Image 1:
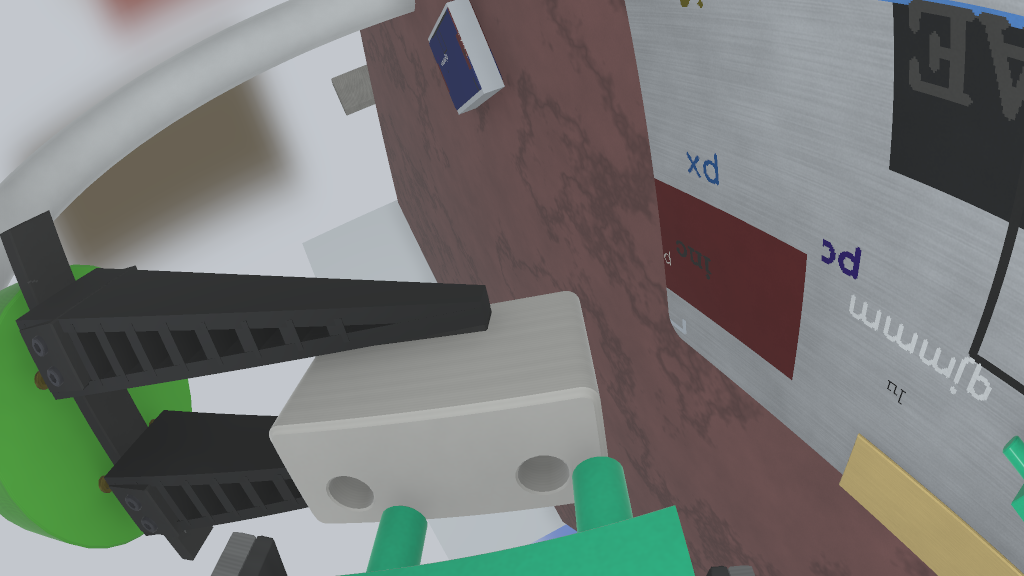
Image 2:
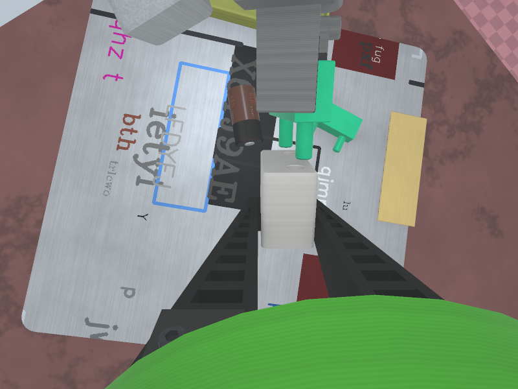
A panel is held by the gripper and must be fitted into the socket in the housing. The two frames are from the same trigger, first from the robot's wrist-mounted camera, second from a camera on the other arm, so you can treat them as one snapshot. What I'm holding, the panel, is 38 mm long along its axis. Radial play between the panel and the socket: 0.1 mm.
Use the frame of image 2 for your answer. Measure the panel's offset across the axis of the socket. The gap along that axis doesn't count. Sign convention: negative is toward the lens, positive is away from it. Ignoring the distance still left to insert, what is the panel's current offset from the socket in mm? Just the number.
8
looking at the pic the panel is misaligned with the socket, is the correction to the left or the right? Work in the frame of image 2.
to the left
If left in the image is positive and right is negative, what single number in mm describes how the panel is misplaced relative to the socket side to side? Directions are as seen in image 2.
-1 mm
